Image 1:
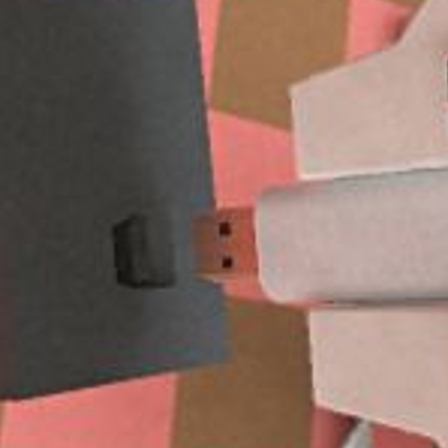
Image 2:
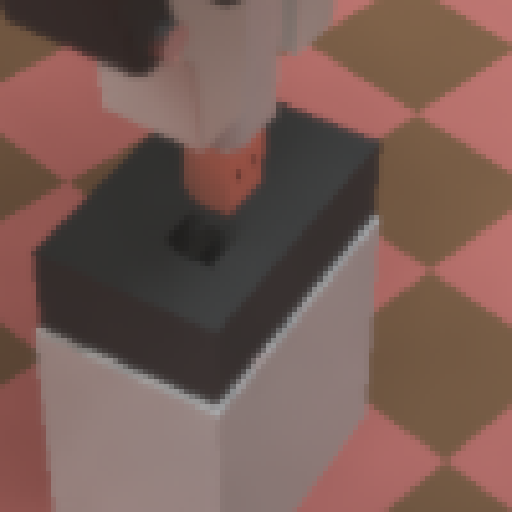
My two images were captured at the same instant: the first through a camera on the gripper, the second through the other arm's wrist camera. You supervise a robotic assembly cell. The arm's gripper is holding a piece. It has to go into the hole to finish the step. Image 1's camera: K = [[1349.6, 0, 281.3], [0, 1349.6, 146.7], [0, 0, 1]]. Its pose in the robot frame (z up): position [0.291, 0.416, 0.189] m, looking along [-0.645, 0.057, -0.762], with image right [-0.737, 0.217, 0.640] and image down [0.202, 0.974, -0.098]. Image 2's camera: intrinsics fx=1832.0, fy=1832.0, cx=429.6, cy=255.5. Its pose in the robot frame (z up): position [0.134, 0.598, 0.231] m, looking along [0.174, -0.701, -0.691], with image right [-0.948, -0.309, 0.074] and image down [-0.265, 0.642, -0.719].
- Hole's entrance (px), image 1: (143, 251)
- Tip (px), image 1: (218, 245)
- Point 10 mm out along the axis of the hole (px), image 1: (196, 248)
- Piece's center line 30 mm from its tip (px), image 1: (425, 234)
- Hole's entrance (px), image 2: (202, 237)
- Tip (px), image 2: (220, 187)
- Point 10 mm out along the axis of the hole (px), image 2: (201, 181)
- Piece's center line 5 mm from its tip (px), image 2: (221, 159)
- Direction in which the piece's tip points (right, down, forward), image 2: [-0.10, 0.70, 0.71]
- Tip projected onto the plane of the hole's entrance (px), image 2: (221, 244)
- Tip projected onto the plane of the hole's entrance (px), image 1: (164, 249)
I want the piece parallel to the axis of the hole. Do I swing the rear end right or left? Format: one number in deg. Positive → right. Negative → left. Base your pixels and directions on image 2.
-1
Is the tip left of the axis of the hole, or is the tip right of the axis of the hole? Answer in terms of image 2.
Right
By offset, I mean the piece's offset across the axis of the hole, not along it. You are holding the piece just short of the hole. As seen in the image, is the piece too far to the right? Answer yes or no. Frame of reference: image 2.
Yes
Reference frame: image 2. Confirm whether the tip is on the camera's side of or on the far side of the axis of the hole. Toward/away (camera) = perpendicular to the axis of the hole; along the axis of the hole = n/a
Camera's side
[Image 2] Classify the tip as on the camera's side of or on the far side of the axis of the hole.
Camera's side
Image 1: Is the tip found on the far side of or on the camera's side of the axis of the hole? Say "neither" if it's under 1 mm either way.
Far side
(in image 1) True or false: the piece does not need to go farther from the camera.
True
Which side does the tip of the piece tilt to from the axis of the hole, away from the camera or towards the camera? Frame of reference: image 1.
Towards
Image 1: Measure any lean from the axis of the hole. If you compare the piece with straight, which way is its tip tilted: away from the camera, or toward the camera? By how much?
Toward the camera, 2 degrees
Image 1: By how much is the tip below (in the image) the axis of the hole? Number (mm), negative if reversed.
0
